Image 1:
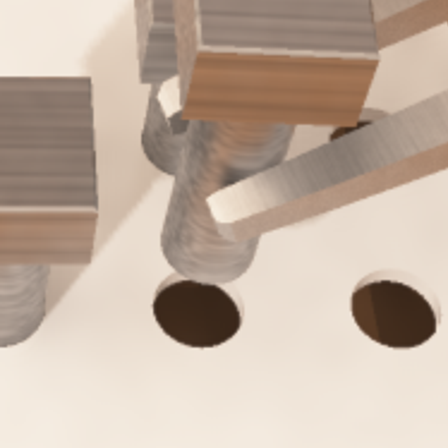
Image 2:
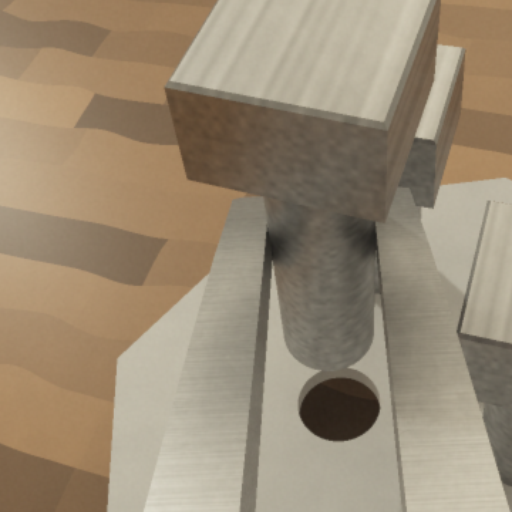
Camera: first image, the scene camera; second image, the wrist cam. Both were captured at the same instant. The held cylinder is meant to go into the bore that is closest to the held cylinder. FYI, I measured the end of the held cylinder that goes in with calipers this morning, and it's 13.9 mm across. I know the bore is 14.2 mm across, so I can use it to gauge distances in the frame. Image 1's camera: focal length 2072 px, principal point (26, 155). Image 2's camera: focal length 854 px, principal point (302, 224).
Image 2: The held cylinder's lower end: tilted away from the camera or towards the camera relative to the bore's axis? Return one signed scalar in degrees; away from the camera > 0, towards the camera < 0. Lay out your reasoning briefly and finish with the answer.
Lower end at (329, 337)
50 mm back along its center line: (313, 104)
If it were straight, that would be at (301, 91)
The difference has a component of 13.3 px towards the camera
At about 6.0 px/mm, that's 13.3 / 6.0 = 2.2 mm
Its upper end leans asin(2.2 / 50) = 3° that way, so its lower end points away from the camera
=> 3
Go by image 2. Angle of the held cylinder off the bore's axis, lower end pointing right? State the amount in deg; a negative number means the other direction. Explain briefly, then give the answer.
Lower end at (329, 337)
50 mm back along its center line: (313, 104)
If it were straight, that would be at (301, 91)
The difference has a component of 10.6 px right
At about 9.05 px/mm, that's 10.6 / 9.05 = 1.2 mm
Its upper end leans asin(1.2 / 50) = 1° that way, so its lower end points left
=> -1
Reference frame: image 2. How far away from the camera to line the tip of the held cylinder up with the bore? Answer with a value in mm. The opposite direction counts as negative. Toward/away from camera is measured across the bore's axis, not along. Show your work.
Image 2: lower end at (329, 337), bore at (339, 403)
Image 1: lower end at (205, 251), bore at (198, 307)
Let g be the gap along the axis, d the offset away from image 2's camera, and s the offset to the right in image 2
s ≈ -0.4 mm
In image 2 it looks 10.1 mm out along the axis: 0.48 g + 0.88 d = 10.1
In image 1 it looks 8.2 mm out along the axis: 0.51 g - 0.53 d + 0.68 s = 8.2
Solving: g = 18.2 mm, d = 1.5 mm
=> -1.5
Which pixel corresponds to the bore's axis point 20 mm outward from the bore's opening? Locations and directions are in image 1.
(215, 239)
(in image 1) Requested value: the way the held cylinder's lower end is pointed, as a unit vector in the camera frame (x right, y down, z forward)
[-0.09, 0.59, 0.81]
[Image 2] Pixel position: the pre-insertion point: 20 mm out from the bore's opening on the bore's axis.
(332, 339)
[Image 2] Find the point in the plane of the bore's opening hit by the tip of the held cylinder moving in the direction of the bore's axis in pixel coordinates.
(335, 395)
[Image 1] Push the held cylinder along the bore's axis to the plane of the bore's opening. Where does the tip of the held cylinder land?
(190, 312)
